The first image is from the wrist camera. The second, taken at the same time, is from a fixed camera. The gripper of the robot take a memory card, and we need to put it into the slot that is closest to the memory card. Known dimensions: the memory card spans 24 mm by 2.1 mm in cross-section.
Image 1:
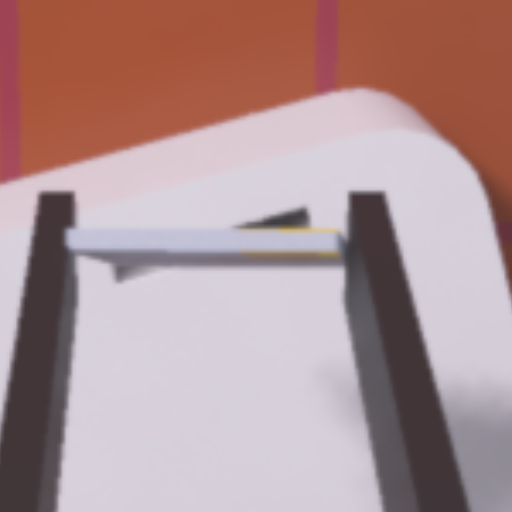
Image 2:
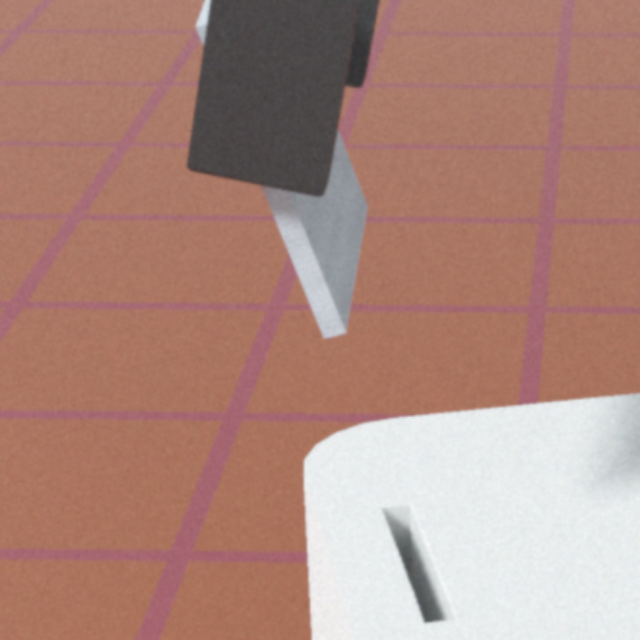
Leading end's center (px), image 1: x=234, y=257
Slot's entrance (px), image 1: x=211, y=245
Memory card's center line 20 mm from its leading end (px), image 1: x=215, y=247
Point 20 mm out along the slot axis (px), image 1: x=221, y=287
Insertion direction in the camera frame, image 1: [-0.03, -0.22, 0.97]
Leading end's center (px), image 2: x=347, y=271
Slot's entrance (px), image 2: x=417, y=559
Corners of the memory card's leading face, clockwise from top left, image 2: x=348, y=213, x=368, y=208, x=346, y=334, x=324, y=340
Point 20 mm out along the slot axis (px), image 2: x=411, y=375
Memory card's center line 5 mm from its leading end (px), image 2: x=330, y=226
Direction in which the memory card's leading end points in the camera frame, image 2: [0.28, 0.82, 0.50]
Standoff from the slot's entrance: 30.4 mm
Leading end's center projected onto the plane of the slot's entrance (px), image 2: x=359, y=555
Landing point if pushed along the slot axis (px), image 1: x=217, y=198
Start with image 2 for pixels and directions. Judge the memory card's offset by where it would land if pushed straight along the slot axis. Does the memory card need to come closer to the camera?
Yes.
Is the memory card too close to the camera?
No.
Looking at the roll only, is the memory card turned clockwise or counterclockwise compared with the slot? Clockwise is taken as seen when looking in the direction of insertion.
Clockwise
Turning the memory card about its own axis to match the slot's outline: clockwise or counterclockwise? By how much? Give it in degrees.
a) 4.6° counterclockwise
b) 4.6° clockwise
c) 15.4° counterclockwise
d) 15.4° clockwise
c
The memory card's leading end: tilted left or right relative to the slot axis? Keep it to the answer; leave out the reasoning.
Right
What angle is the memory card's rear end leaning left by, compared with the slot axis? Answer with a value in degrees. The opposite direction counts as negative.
+17.1
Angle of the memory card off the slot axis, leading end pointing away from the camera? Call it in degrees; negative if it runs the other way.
+7.2
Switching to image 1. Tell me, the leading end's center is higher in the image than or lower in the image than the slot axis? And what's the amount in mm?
5.9 mm higher
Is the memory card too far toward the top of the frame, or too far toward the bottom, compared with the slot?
Too far toward the top
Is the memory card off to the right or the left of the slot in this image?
The right
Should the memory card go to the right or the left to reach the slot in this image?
The left
